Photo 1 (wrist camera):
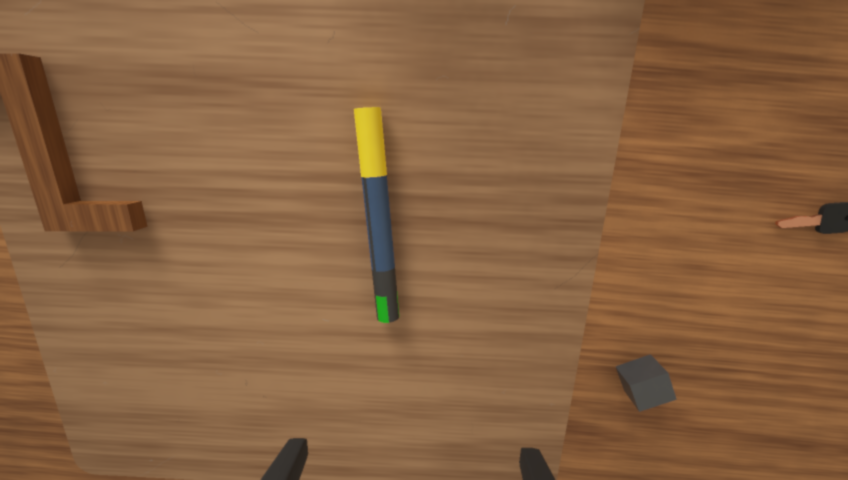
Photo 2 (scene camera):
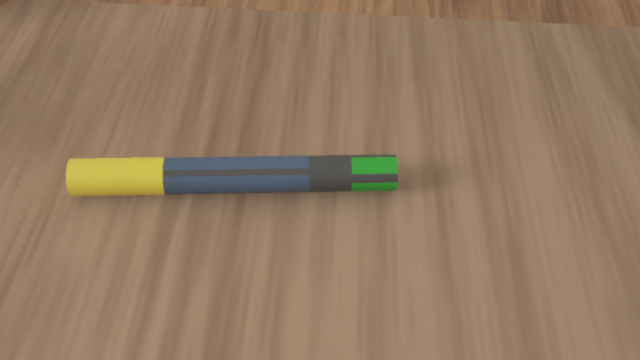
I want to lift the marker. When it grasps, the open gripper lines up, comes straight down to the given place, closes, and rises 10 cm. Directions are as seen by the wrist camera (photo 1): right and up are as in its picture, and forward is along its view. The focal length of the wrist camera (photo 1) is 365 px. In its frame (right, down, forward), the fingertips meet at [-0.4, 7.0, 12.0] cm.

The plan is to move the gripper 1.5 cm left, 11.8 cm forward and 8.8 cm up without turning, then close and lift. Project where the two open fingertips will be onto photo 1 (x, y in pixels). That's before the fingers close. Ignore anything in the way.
[342, 210] and [449, 213]

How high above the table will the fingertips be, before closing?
0.7 cm

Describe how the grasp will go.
It's held firmly, and lifts cleanly.

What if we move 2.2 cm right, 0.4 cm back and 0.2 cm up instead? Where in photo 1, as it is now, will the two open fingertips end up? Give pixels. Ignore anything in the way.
[373, 447] and [594, 456]

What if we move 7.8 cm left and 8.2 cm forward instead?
[215, 363] and [340, 367]

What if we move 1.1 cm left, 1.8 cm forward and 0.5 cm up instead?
[294, 406] and [478, 413]
